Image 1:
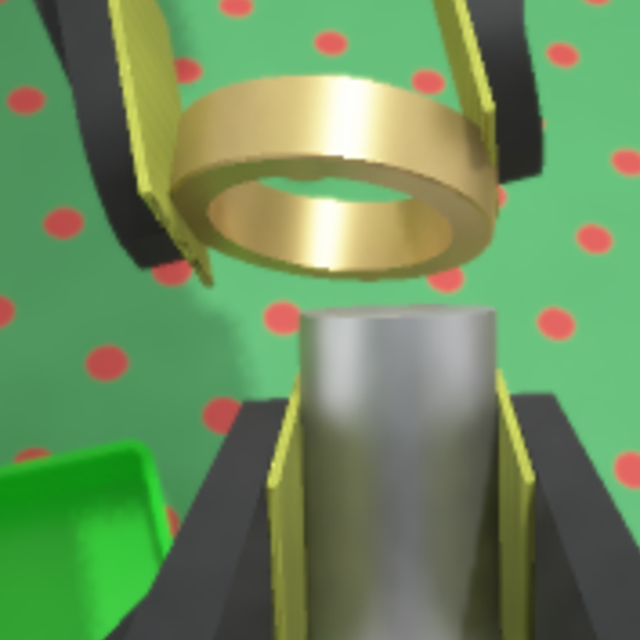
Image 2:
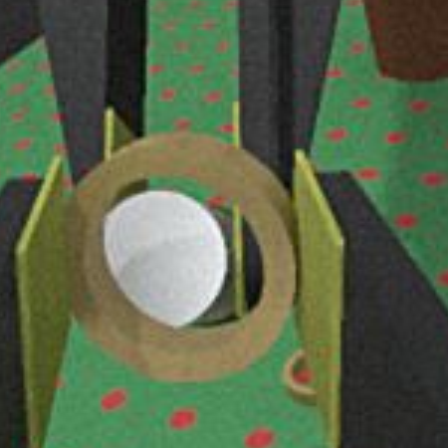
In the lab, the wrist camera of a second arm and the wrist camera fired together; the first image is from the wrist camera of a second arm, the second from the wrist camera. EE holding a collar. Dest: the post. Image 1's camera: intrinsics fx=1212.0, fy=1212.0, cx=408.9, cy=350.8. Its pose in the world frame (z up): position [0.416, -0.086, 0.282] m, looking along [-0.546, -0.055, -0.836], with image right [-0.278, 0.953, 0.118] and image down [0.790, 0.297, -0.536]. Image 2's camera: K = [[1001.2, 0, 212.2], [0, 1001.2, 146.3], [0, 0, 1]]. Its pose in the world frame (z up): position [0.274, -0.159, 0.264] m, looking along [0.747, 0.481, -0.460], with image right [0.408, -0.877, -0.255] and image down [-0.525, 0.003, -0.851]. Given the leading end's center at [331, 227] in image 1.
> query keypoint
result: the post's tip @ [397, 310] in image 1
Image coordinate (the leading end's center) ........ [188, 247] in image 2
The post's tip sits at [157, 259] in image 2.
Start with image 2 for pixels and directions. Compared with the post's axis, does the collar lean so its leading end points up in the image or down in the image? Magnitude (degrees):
up, 22°

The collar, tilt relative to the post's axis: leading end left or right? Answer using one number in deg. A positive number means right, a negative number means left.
+5

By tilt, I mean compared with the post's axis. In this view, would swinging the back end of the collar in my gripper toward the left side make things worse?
Yes

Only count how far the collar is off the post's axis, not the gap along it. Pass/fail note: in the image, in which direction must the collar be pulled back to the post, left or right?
Left

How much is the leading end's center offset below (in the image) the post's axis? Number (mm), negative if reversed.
-1.2

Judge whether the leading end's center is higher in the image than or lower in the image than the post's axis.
higher

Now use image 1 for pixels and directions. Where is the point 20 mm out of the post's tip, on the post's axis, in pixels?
[392, 74]

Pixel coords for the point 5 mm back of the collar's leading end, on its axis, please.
[336, 173]

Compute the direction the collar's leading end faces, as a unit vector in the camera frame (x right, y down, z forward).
[-0.07, 0.96, -0.27]

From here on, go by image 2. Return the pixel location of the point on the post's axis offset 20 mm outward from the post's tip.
[112, 254]

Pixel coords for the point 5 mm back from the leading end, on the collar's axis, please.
[176, 261]

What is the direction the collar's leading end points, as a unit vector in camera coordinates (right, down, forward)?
[0.25, -0.24, 0.94]

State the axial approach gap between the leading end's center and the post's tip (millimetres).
7.2 mm

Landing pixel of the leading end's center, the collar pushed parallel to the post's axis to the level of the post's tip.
[200, 249]

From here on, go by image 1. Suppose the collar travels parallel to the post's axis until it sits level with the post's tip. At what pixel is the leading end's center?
[333, 312]
